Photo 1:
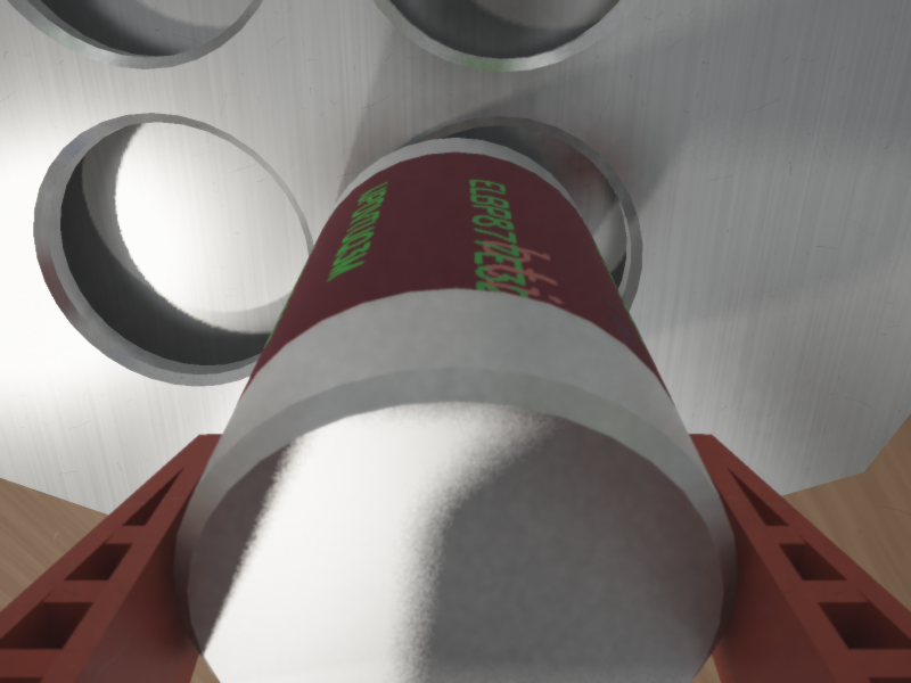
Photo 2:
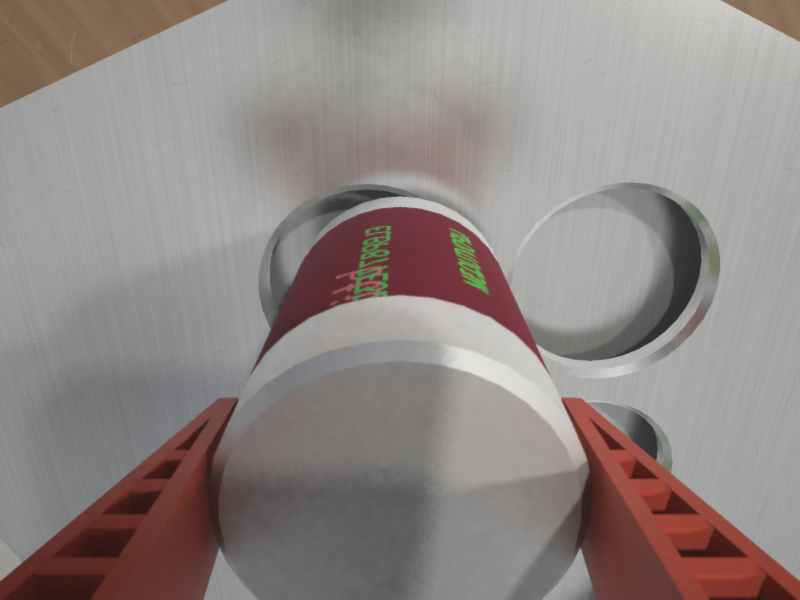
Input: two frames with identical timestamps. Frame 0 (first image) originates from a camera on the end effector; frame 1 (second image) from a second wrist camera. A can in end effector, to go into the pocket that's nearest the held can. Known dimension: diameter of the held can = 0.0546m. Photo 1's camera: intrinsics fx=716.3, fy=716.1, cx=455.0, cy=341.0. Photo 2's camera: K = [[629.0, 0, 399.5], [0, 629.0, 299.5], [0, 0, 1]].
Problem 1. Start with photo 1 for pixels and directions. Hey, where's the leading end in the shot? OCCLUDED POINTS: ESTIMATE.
[455, 272]
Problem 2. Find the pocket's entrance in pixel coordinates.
[497, 265]
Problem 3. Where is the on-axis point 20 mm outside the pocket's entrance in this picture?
[498, 299]
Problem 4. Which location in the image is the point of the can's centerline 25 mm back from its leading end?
[455, 328]
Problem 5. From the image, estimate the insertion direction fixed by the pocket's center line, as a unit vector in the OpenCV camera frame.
[0.04, -0.41, 0.91]
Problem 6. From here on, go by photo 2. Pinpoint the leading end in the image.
[400, 295]
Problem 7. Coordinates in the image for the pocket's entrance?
[368, 290]
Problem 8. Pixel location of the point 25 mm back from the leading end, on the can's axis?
[400, 335]
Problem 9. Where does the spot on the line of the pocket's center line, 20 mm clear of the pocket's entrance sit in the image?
[367, 325]
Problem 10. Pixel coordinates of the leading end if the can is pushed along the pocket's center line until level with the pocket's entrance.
[399, 289]
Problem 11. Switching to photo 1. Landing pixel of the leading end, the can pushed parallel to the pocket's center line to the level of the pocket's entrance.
[456, 266]
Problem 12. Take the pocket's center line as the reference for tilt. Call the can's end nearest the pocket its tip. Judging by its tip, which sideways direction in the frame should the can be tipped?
Right
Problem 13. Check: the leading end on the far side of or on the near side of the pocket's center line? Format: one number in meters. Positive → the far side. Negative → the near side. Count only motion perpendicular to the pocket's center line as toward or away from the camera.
0.0004
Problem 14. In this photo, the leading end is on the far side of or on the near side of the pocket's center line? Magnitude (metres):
0.0004 m to the far side
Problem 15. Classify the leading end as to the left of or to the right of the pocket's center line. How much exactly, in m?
0.0085 m left
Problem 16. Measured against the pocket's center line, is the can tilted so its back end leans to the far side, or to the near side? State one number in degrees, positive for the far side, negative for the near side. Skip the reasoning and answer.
4
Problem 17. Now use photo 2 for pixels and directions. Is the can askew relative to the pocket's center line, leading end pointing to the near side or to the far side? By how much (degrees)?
4° to the far side
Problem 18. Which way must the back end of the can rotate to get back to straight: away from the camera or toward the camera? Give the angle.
Away from the camera, 4°
